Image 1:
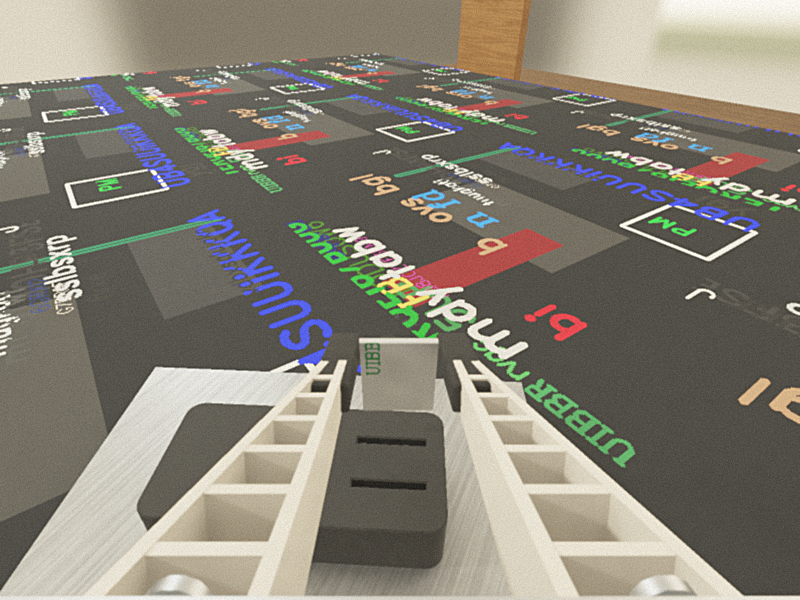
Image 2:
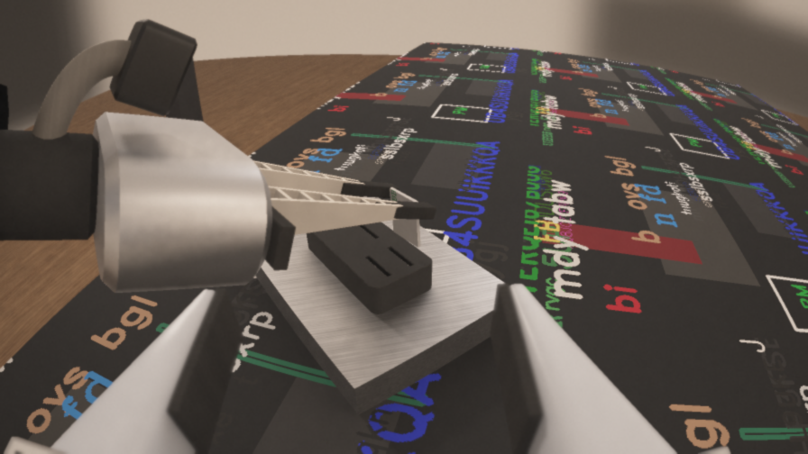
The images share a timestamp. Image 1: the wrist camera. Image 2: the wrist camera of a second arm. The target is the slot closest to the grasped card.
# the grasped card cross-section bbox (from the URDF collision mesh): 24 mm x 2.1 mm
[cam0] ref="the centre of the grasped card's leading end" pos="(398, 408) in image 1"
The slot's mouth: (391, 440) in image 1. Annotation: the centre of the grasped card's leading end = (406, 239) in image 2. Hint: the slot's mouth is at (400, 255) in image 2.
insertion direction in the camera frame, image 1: [0.00, 0.83, 0.55]
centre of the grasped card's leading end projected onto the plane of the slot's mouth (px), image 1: (397, 432)
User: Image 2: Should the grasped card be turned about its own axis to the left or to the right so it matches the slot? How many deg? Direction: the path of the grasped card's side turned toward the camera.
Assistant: 3° left
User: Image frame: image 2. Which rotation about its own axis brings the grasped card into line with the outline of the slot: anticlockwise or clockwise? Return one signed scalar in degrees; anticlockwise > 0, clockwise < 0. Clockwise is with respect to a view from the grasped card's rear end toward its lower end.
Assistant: -3
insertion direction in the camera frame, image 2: [0.01, 0.85, 0.53]
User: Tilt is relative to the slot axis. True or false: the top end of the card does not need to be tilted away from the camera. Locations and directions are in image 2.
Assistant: False
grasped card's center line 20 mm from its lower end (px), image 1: (398, 368)
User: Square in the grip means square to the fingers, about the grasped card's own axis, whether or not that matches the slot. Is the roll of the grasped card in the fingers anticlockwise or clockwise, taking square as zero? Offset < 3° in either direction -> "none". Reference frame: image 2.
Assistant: none
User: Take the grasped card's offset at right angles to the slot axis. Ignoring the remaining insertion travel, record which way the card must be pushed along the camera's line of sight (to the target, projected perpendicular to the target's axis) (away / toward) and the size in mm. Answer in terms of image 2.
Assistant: Toward, 0.7 mm
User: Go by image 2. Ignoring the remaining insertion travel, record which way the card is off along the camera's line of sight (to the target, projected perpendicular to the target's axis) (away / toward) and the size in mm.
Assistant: Away, 0.7 mm
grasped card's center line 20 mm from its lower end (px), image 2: (404, 211)
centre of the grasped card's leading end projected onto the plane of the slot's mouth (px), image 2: (407, 255)
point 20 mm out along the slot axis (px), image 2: (399, 229)
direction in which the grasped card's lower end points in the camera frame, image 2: [0.06, 0.83, 0.56]
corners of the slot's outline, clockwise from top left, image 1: (357, 436), (426, 439), (426, 445), (356, 442)
